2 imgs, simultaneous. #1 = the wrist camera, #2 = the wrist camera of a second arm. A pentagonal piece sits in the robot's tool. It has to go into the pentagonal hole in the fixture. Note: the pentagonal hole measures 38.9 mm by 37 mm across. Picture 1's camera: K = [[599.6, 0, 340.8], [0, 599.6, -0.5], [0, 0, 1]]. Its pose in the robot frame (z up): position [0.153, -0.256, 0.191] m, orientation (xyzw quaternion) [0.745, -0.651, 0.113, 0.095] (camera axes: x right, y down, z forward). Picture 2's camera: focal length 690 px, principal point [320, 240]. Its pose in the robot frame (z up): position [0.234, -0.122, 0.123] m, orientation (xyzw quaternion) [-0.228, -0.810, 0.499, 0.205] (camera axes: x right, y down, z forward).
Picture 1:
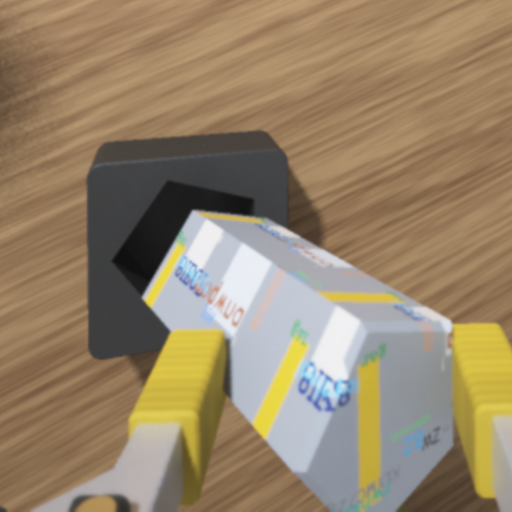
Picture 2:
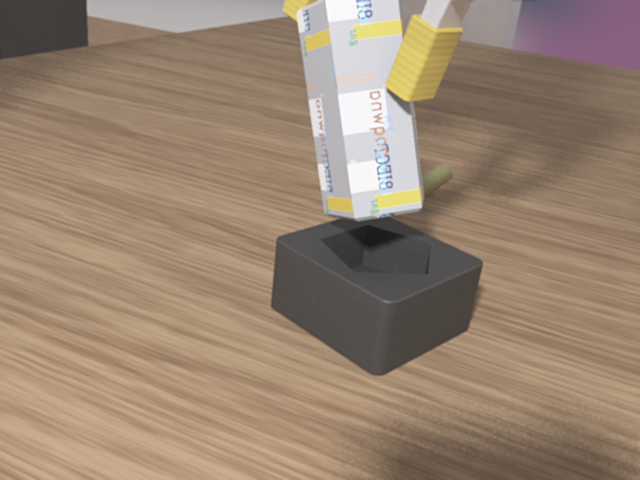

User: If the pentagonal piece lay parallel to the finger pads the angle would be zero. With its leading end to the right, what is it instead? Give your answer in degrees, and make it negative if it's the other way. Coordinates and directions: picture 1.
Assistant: -36
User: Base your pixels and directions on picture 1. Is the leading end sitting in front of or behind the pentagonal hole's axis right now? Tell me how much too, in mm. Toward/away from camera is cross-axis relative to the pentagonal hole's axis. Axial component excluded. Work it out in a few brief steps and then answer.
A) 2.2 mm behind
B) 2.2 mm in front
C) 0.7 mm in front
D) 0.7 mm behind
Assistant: Picture 1: leading end at [213, 273], pentagonal hole at [193, 250]
Picture 2: leading end at [378, 210], pentagonal hole at [380, 249]
Let g be the gap along the axis, d the offset away from picture 1's camera, and s the offset to the right in picture 1
s ≈ 4.0 mm
In picture 1 it looks 6.4 mm out along the axis: 0.37 g + 0.93 d - 0.03 s = 6.4
In picture 2 it looks 12.7 mm out along the axis: 0.91 g + 0.37 d + 0.2 s = 12.7
Solving: g = 12.2 mm, d = 2.2 mm
Answer: A
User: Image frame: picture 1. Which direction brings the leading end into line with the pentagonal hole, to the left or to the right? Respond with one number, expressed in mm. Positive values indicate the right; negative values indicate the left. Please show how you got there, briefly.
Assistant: Leading end at [213, 273], pentagonal hole at [193, 250]
Gap along the axis ≈ 12.2 mm
Pushed straight in, it lands at [209, 254]
Its miss has a component of 15.7 px to the right
Scale that way ≈ 3.92 px/mm
Offset = 15.7 / 3.92 = 4.0 mm
Answer: -4.0
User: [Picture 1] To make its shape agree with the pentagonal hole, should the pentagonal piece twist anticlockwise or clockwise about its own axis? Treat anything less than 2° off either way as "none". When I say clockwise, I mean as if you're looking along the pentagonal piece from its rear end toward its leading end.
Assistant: none
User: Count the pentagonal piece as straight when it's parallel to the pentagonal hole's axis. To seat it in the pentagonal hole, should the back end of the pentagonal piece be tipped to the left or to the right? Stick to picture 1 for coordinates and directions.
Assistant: left
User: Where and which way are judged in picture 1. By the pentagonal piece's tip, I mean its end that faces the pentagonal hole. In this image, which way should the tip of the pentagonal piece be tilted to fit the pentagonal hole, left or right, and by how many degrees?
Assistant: Right, 20 degrees
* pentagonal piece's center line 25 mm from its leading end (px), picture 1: [262, 314]
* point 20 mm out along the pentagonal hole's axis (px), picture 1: [197, 284]
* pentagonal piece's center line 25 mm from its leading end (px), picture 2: [369, 135]
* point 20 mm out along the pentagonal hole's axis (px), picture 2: [388, 193]
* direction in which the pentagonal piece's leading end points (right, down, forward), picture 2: [0.14, 0.97, 0.18]
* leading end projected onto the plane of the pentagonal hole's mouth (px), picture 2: [373, 243]
